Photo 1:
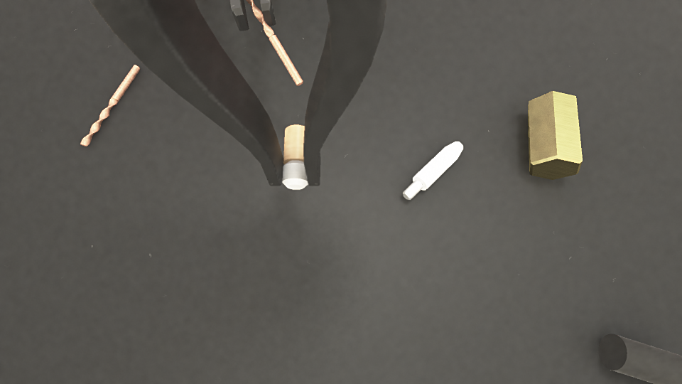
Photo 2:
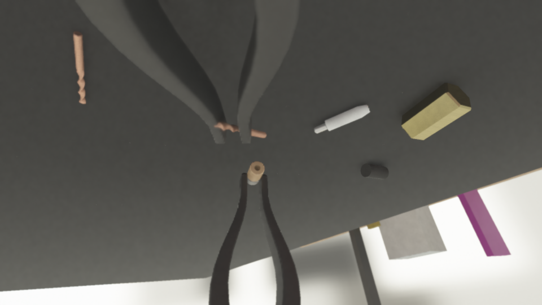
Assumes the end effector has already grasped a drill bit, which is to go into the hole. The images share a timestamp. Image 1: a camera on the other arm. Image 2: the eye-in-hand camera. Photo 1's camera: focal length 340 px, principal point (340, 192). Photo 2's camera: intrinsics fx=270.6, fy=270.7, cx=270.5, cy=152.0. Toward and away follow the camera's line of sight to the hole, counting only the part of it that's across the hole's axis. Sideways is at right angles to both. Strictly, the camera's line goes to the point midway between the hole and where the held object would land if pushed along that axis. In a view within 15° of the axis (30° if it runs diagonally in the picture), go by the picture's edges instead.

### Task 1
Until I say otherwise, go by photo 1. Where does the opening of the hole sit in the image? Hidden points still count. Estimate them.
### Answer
(297, 130)

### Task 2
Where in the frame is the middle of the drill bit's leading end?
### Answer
(300, 84)

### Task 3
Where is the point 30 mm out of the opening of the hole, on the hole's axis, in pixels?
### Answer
(300, 66)

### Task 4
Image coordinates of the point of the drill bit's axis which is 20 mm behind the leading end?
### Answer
(276, 44)

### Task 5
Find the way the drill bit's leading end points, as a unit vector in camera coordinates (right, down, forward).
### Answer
[0.51, 0.85, 0.14]

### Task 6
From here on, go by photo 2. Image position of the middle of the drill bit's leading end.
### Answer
(263, 135)

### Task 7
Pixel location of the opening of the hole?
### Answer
(257, 167)

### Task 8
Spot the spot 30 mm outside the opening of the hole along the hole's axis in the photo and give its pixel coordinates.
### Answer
(266, 149)

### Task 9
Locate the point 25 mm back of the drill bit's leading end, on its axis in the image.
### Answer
(246, 131)

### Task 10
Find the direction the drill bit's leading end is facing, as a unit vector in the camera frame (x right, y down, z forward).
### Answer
[0.33, 0.02, 0.94]

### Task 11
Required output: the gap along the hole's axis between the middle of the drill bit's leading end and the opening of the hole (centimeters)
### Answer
2.82

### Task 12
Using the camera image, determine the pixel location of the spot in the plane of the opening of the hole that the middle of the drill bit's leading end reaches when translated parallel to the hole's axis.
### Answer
(256, 154)

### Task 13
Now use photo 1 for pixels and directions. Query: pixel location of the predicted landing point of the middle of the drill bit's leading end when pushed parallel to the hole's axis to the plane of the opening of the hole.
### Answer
(298, 140)

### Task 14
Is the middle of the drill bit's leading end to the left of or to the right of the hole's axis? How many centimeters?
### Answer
0.03 cm right

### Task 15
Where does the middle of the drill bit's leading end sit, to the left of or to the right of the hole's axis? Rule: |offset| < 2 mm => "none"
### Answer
none

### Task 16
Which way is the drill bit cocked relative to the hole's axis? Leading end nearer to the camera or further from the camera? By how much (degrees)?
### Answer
21° further

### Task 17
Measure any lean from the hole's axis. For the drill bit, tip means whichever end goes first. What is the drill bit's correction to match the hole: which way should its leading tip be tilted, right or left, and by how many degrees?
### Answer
Left, 34 degrees

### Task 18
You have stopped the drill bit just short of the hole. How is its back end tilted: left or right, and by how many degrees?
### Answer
Left, 34°

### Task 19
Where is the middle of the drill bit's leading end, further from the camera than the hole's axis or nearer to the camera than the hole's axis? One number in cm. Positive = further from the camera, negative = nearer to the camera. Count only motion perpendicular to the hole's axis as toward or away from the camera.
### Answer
1.00

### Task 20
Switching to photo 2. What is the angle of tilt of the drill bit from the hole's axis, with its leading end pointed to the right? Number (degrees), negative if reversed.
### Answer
20

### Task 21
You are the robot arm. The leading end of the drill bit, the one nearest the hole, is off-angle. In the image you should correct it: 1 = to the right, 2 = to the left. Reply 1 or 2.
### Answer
2
